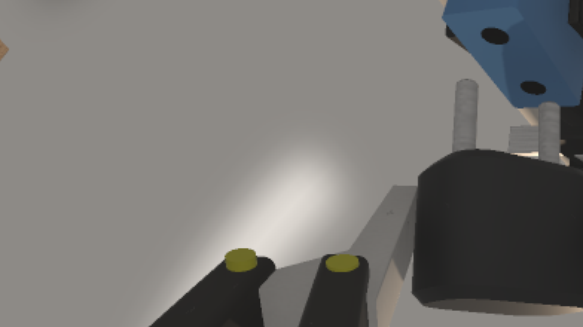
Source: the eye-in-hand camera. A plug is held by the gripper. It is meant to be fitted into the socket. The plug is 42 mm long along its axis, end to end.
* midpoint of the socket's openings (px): x=515, y=63
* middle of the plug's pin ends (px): x=509, y=94
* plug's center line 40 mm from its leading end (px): x=504, y=296
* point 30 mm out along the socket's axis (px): x=483, y=199
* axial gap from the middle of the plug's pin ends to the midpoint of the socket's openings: 7 mm
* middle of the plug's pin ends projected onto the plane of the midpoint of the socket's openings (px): x=516, y=64

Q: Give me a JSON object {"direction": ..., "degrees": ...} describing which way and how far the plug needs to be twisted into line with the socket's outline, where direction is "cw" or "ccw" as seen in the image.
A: {"direction": "cw", "degrees": 33}

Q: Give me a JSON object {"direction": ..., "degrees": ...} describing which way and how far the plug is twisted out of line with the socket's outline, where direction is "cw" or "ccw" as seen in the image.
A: {"direction": "ccw", "degrees": 33}

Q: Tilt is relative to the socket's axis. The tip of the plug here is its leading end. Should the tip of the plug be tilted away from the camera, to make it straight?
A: Yes

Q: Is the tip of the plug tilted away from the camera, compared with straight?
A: No

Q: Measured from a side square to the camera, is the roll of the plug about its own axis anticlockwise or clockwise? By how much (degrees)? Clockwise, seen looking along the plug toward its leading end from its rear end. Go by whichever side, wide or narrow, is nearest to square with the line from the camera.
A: clockwise, 31°

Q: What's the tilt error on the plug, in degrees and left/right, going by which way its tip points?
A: 11° left

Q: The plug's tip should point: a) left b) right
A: b

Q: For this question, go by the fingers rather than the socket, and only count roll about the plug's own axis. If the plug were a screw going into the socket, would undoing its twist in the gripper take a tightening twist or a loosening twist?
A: It would take a loosening twist of 31 degrees.

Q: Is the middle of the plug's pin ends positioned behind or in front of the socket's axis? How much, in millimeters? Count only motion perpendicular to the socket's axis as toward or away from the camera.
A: 0 mm
